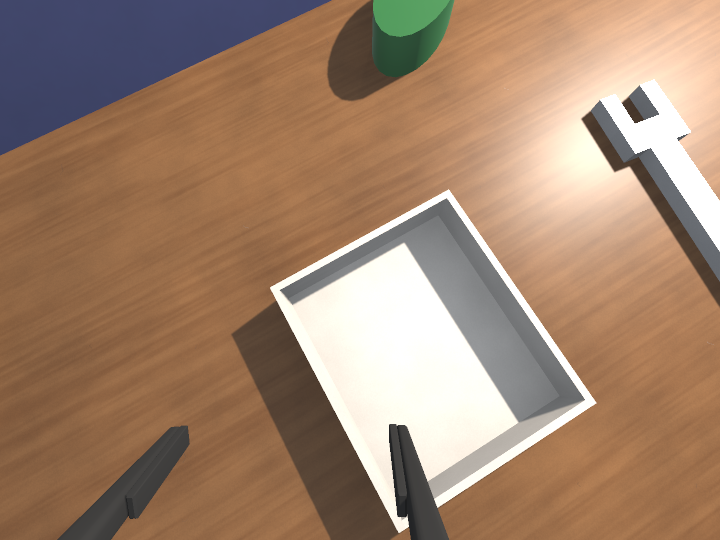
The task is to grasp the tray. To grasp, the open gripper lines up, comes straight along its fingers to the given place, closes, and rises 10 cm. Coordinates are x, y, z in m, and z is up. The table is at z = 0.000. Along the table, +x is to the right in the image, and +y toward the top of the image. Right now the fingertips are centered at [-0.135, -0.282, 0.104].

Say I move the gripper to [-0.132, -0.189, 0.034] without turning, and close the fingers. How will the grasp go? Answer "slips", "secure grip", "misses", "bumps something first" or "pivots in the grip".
misses

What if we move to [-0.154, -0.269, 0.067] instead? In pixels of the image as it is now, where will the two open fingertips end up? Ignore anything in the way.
[185, 387] and [336, 386]

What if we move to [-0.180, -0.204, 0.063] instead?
[150, 244] and [284, 242]

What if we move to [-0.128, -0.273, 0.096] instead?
[221, 403] and [405, 401]

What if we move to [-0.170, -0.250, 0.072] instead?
[146, 340] and [297, 338]

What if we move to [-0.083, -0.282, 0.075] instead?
[351, 421] and [514, 420]

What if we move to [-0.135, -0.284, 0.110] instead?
[180, 446] and [390, 444]

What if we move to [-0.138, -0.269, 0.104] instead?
[181, 393] and [376, 392]

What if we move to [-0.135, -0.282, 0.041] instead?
[247, 411] and [380, 410]
